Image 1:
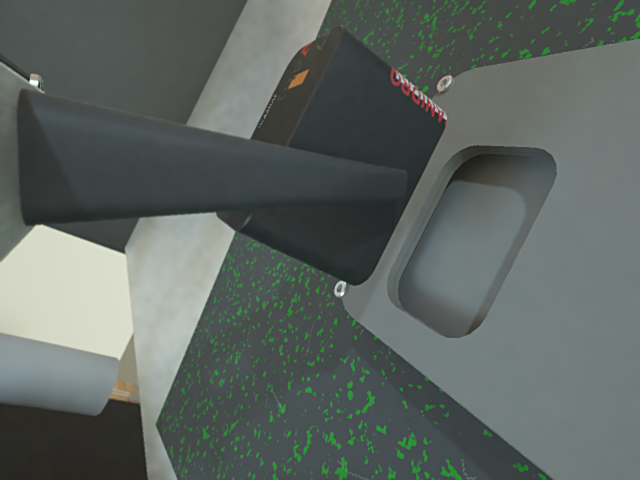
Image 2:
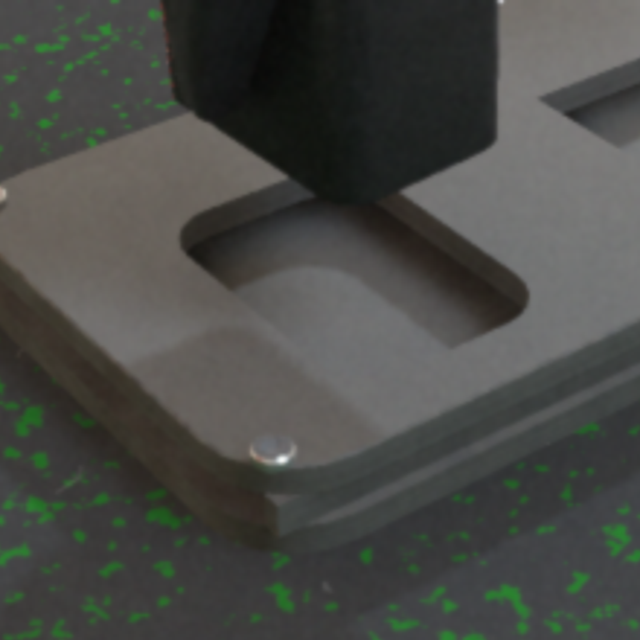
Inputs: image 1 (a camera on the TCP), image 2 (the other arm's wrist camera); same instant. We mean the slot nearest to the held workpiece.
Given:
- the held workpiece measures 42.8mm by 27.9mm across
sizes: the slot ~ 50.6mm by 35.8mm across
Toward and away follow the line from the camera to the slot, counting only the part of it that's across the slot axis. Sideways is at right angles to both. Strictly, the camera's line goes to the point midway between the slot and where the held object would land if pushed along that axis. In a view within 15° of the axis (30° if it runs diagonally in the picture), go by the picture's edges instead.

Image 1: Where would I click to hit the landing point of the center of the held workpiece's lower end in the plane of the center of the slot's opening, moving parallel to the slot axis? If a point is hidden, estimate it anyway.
[443, 236]
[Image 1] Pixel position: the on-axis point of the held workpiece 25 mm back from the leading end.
[287, 139]
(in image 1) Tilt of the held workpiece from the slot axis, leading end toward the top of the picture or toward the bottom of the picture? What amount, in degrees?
0°
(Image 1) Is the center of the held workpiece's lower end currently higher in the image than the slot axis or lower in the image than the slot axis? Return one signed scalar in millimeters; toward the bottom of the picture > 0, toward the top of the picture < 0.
3.1
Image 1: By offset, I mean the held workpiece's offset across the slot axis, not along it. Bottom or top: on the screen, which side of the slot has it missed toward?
bottom
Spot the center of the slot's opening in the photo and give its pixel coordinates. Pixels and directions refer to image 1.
[459, 233]
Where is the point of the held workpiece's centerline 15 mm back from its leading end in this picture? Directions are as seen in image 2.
[324, 7]
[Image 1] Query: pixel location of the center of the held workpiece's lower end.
[374, 193]
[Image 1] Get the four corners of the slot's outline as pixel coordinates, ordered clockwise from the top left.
[454, 144], [571, 148], [467, 352], [377, 295]
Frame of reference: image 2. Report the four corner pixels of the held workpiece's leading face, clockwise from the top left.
[156, 90], [318, 24], [514, 139], [346, 218]
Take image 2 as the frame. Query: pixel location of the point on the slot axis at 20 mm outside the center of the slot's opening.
[349, 140]
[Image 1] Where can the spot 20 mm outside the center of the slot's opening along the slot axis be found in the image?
[408, 199]
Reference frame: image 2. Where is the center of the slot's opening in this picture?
[350, 264]
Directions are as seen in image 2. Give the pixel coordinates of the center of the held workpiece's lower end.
[331, 114]
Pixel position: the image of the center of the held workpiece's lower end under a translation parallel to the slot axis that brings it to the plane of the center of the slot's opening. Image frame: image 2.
[334, 282]
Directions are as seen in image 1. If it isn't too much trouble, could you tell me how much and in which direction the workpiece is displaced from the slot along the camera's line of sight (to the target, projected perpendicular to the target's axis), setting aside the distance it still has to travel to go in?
4.0 mm away from the camera
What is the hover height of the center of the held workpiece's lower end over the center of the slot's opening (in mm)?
26.4 mm
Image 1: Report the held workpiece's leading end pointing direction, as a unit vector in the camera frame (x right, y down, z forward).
[0.79, 0.41, 0.46]
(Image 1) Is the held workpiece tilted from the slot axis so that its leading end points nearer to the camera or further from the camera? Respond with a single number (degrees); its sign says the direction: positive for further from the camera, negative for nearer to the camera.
-2
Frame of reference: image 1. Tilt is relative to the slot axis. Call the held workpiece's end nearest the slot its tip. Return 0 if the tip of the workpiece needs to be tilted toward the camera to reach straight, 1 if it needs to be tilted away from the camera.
1
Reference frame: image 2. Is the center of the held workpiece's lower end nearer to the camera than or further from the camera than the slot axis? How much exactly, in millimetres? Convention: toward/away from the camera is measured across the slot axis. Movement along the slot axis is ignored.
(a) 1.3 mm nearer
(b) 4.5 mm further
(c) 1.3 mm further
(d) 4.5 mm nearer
d
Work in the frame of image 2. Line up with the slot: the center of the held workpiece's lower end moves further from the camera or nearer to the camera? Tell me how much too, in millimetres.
further, 4.5 mm
